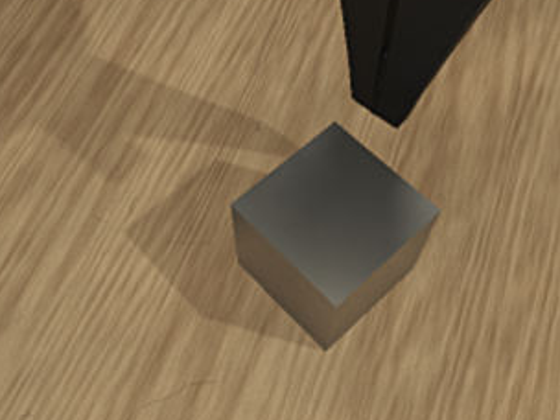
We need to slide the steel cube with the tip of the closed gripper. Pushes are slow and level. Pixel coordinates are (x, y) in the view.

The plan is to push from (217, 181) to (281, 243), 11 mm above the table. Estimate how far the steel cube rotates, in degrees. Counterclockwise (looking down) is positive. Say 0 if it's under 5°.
20
